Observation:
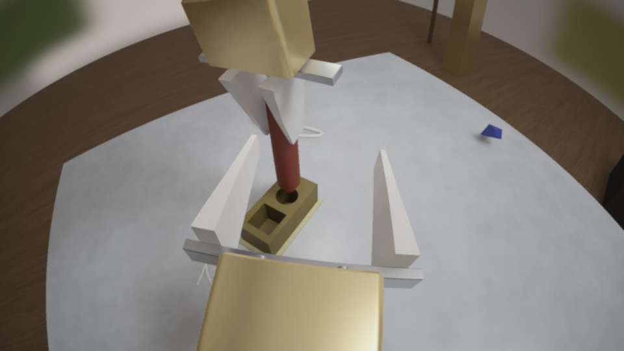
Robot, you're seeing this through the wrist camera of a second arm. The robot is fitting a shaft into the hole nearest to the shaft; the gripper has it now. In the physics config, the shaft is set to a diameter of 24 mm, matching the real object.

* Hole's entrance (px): [286, 195]
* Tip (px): [290, 190]
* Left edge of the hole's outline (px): [275, 196]
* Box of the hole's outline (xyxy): [275, 187, 298, 204]
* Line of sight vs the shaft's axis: 41°
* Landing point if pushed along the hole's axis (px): [290, 192]
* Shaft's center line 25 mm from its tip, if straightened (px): [288, 174]

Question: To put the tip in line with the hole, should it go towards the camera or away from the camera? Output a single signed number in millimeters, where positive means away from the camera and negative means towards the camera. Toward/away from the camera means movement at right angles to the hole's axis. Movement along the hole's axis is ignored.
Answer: -4.3
